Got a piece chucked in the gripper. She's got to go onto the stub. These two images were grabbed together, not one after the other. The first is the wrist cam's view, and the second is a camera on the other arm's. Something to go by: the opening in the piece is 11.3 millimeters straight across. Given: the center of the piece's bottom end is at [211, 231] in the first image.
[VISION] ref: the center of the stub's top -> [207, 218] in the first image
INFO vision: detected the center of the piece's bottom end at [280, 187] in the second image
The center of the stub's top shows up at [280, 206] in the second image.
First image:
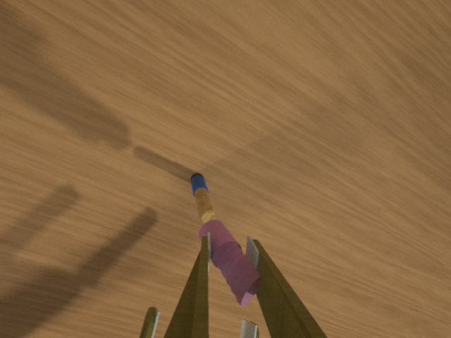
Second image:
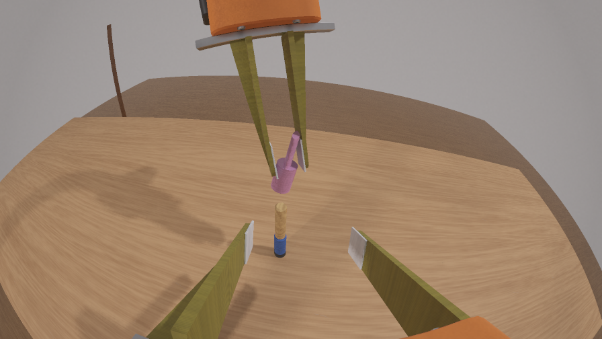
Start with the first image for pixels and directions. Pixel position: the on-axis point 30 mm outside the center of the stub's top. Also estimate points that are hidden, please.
[214, 243]
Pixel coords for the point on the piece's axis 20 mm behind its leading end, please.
[224, 251]
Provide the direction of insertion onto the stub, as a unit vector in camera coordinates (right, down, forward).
[-0.19, -0.28, 0.94]
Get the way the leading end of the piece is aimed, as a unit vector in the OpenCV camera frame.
[-0.39, -0.29, 0.87]
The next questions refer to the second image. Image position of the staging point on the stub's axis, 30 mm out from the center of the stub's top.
[281, 180]
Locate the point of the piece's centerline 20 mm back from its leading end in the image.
[286, 167]
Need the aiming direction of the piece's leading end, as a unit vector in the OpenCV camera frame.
[-0.28, 0.79, 0.54]
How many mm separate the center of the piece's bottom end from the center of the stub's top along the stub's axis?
21.0 mm
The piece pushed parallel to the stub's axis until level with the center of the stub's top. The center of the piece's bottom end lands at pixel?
[280, 204]
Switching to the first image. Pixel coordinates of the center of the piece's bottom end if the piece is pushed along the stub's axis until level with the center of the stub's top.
[207, 215]
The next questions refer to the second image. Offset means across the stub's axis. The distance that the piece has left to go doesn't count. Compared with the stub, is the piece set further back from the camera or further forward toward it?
Further back
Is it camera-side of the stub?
No.
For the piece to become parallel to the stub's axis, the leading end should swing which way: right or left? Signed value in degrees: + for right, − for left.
11.7
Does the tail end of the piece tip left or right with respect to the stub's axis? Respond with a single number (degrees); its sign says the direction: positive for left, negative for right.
-11.7
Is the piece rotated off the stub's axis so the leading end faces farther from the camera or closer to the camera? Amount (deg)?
2.5° closer
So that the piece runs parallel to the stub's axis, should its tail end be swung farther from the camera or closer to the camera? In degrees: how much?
2.5° closer
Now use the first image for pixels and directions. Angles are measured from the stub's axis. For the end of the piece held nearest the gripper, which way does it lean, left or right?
right
